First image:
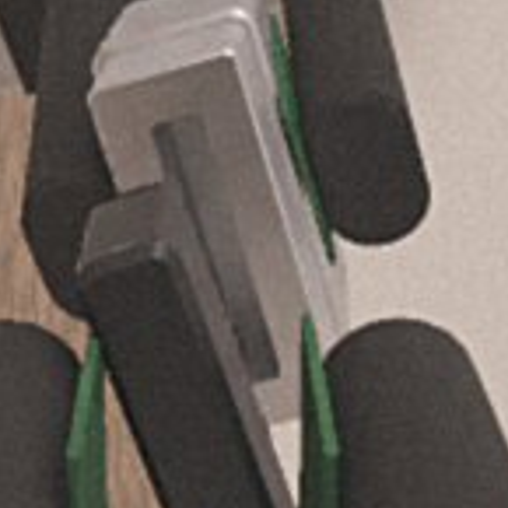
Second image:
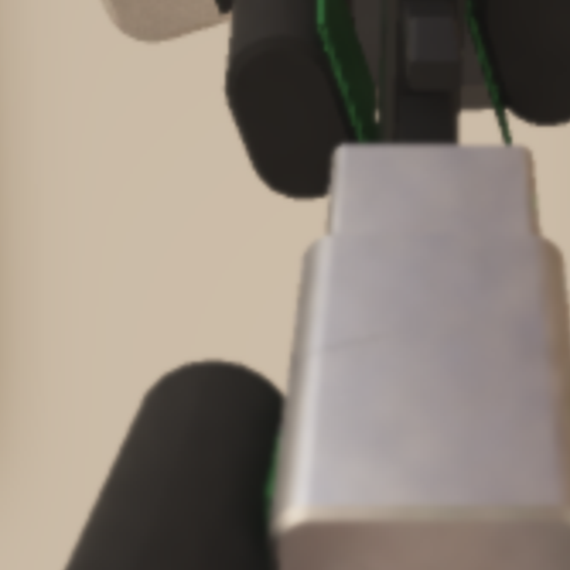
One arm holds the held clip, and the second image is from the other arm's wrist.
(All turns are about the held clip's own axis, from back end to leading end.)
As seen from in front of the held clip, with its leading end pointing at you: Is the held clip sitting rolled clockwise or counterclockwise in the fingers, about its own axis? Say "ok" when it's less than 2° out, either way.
clockwise

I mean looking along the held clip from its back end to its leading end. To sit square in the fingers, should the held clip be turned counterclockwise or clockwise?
clockwise
